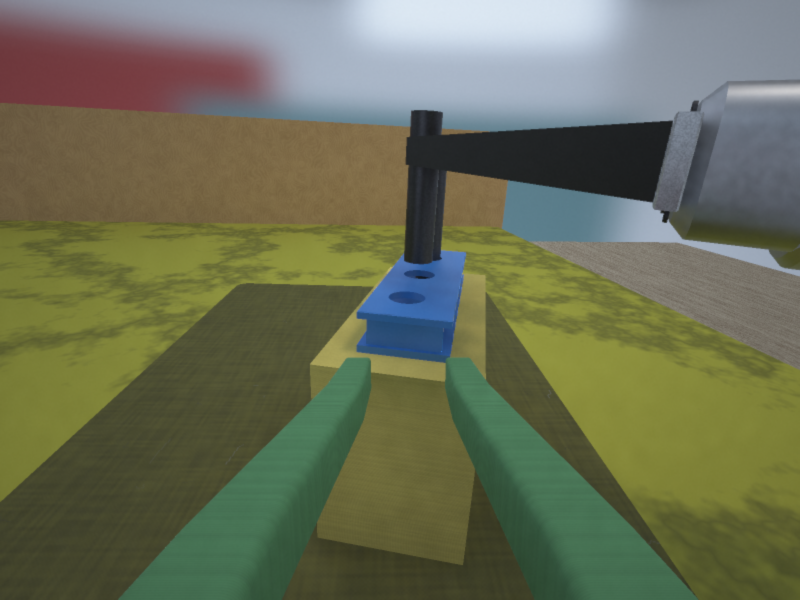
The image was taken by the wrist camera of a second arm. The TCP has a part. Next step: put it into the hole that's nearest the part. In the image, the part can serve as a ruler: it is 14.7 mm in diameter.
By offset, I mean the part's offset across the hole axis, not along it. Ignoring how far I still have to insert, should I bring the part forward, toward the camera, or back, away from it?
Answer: I should bring it back.
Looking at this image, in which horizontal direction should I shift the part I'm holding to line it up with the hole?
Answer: To the right.
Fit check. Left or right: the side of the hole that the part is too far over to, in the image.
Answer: Left
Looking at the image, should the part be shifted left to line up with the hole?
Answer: No
